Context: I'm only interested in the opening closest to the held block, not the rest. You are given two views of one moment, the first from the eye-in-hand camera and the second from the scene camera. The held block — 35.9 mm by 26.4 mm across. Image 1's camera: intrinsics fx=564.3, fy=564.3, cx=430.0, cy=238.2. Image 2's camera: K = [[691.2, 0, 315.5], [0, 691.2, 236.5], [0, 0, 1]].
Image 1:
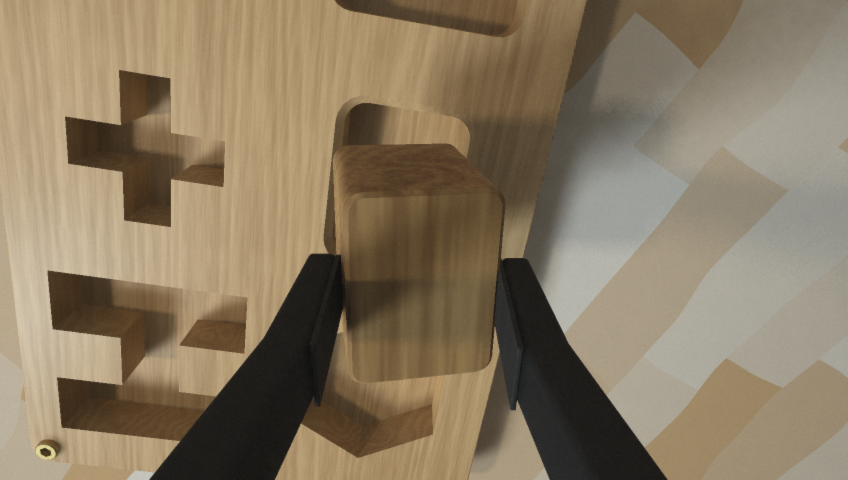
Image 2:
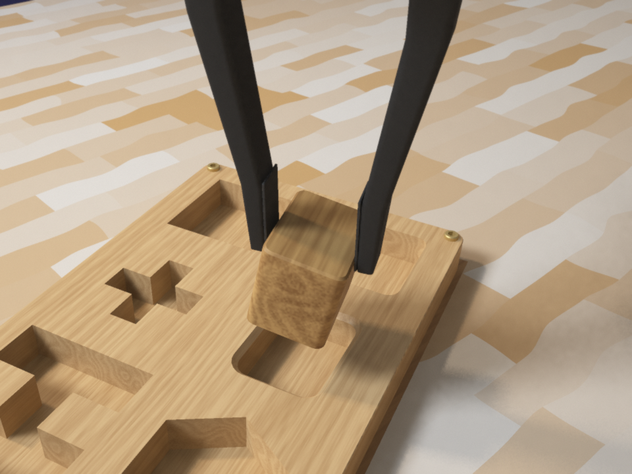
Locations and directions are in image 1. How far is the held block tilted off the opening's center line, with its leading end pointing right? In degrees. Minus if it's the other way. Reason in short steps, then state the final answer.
Leading end at (396, 224)
30 mm back along its center line: (423, 289)
If it were straight, that would be at (390, 286)
The difference has a component of 33.4 px right
At about 5.92 px/mm, that's 33.4 / 5.92 = 5.6 mm
Its rear end leans asin(5.6 / 30) = 11° that way, so its leading end points left
Answer: -11
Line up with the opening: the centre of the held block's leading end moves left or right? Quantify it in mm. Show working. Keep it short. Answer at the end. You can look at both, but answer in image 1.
Leading end at (396, 224), opening at (398, 191)
Gap along the axis ≈ 20.2 mm
Pushed straight in, it lands at (399, 196)
Its miss has a component of 1.2 px right
Scale that way ≈ 4.0 px/mm
Offset = 1.2 / 4.0 = 0.3 mm
Answer: 0.3 mm left
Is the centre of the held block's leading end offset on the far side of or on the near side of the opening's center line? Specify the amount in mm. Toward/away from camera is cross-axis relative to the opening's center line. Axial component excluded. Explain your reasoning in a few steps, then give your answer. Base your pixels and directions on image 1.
Image 1: leading end at (396, 224), opening at (398, 191)
Image 2: leading end at (300, 301), opening at (298, 343)
Let g be the gap along the axis, d the offset away from image 1's camera, and s the offset to the right in image 1
s ≈ 0.3 mm
In image 1 it looks 7.2 mm out along the axis: 0.29 g + 0.96 d = 7.2
In image 2 it looks 13.7 mm out along the axis: 0.72 g - 0.64 d - 0.25 s = 13.7
Solving: g = 20.3 mm, d = 1.4 mm
Answer: 1.4 mm to the far side
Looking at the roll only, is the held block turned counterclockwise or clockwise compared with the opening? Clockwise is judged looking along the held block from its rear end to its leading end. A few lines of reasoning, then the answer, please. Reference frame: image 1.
Across its leading end, its midline runs from (338, 227) to (452, 222)
Matched to the opening, that would run from (339, 220) to (451, 229)
So it's rolled about 8° counterclockwise
Answer: Counterclockwise
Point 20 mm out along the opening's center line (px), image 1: (395, 218)
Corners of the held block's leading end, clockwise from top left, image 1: (336, 148), (455, 145), (448, 290), (341, 298)
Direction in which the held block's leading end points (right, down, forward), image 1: [-0.21, -0.39, 0.90]
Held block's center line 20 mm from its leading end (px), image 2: (313, 257)
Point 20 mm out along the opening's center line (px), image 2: (300, 299)
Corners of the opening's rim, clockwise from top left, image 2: (285, 297), (360, 323), (314, 397), (231, 365)
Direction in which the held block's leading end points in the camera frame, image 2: [-0.22, 0.75, 0.62]
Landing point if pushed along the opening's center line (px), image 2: (298, 346)
